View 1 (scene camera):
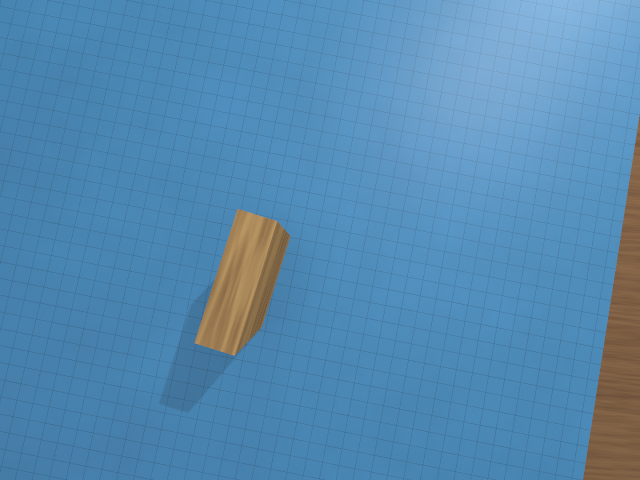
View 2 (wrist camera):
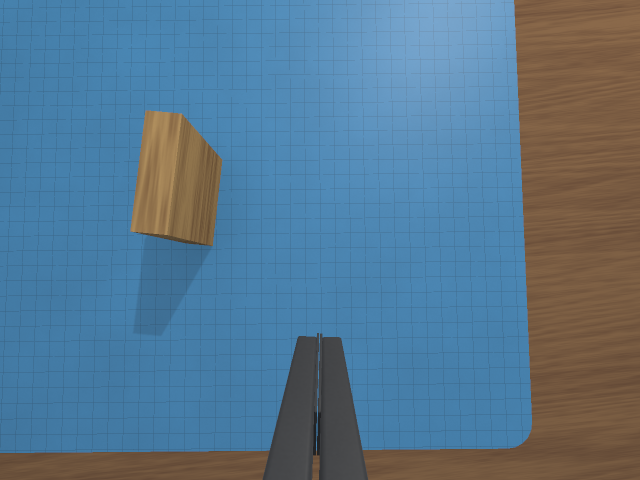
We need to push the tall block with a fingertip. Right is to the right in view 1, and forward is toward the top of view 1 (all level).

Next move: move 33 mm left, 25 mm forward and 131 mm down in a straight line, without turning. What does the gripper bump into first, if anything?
Nothing
